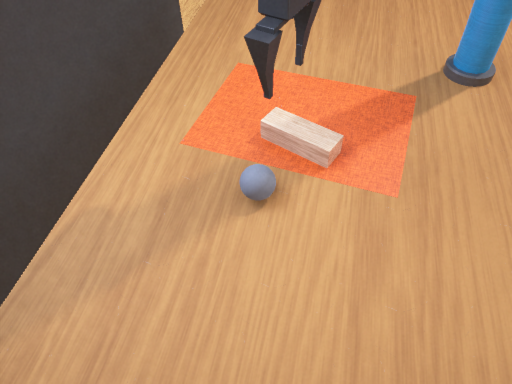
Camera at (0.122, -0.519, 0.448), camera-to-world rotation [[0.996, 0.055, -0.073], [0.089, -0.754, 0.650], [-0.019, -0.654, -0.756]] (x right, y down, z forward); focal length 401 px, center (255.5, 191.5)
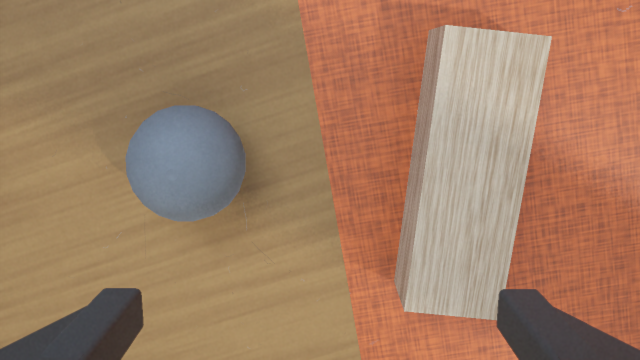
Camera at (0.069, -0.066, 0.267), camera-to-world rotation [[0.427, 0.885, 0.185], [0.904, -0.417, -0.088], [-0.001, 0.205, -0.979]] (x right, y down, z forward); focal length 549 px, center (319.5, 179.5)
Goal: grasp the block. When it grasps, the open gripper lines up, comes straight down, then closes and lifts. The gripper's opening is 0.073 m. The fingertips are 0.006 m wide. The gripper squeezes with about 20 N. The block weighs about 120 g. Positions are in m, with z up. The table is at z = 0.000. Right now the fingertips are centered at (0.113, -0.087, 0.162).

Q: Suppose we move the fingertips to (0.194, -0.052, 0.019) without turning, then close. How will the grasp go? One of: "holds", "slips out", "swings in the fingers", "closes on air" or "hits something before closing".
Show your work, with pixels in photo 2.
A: Open fingertips: (382, 292) and (533, 292)
Their height above the table: 0.019 m
Way in: clear.
The fingers overlap it by 0.016 m from their tips.
Width at the pads: 0.043 m
Once gripped, the pads press on it head-on.
Weight: about 120 g
Center of mass: (463, 173), 0.060 m horizontally from the middle of where it's gripped
The pads can hold that.
Answer: holds
